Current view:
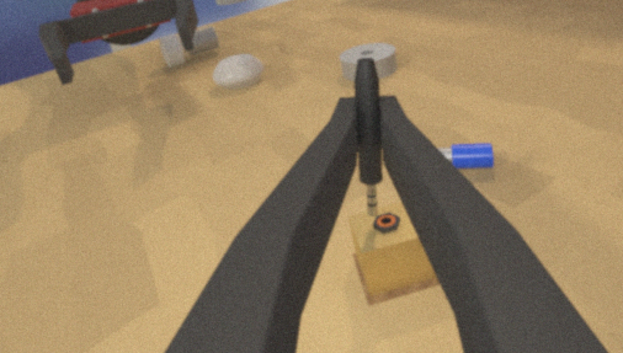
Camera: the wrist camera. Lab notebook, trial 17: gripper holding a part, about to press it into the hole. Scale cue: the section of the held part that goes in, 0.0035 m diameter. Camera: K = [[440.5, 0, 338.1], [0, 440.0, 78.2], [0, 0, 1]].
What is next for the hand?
Swing the part's tail end 7° left, pivoting on its tip. Move the part 4 mm right and 1 mm towards the camera. Then slide it straight in.
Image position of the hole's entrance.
[386, 220]
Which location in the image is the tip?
[372, 214]
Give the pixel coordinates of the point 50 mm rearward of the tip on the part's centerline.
[366, 77]
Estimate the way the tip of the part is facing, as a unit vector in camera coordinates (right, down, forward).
[0.06, 0.95, 0.30]
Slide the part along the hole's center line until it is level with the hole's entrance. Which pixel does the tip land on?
[373, 222]
